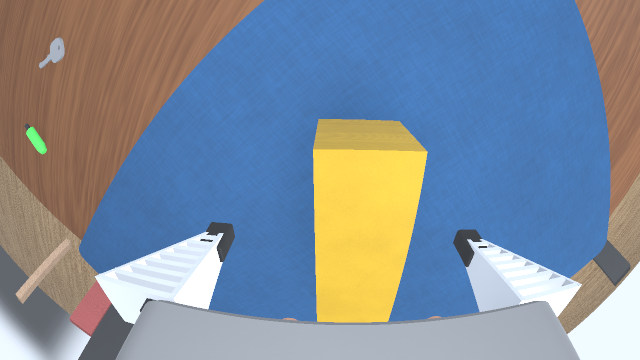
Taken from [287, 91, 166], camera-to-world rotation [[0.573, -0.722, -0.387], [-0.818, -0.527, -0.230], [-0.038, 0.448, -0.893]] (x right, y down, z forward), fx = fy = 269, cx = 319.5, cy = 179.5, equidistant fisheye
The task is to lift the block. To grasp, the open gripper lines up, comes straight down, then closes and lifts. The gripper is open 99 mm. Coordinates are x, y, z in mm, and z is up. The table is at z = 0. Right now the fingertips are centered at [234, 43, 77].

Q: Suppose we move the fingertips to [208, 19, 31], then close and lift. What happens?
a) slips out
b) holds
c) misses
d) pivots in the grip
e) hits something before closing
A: b

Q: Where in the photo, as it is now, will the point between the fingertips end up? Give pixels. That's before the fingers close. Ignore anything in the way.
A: [348, 233]

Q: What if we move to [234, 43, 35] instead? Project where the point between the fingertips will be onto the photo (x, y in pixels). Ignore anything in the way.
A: [344, 189]

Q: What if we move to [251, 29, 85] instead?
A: [405, 237]

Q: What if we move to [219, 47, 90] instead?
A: [319, 274]

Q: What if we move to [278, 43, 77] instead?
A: [422, 157]

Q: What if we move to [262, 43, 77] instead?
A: [394, 188]

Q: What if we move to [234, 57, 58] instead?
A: [322, 197]

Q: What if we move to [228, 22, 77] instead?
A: [375, 264]

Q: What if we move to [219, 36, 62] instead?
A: [338, 242]
